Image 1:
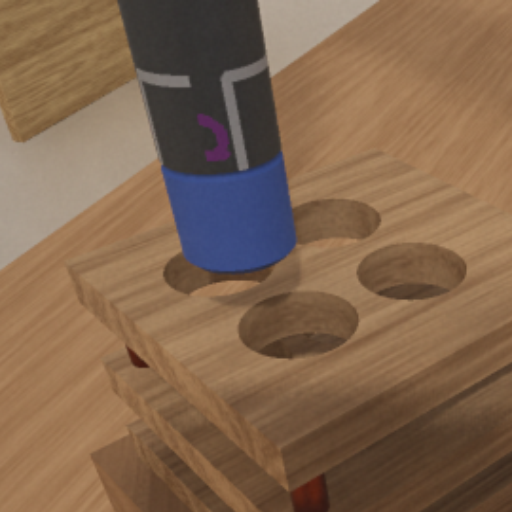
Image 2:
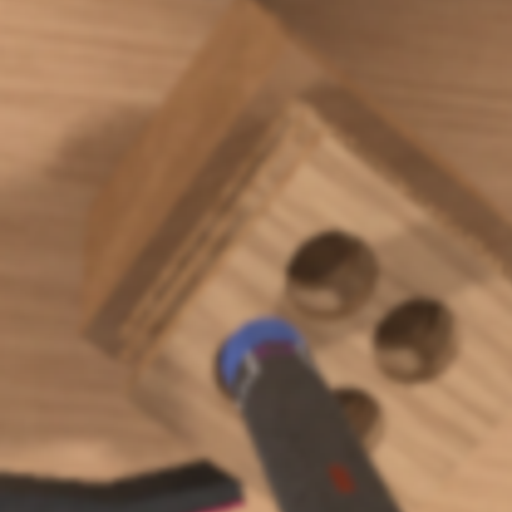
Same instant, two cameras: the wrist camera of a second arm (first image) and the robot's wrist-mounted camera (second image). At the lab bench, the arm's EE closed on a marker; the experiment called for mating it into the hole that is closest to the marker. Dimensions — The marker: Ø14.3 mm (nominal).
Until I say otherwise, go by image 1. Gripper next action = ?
Tilt the marker's tail end 3.2 degrees to the near side, pivoting on its leading end. Move the marker 5.6 mm right and 2.2 mm to the near side. Then push it straight in.
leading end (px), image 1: x=241, y=251
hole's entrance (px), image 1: x=298, y=323
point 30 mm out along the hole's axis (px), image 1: x=260, y=97
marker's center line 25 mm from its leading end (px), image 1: x=197, y=38
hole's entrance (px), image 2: x=257, y=367
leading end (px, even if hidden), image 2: x=262, y=356
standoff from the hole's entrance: 10.5 mm
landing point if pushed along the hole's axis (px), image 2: x=256, y=336
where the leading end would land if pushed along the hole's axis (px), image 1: x=256, y=320
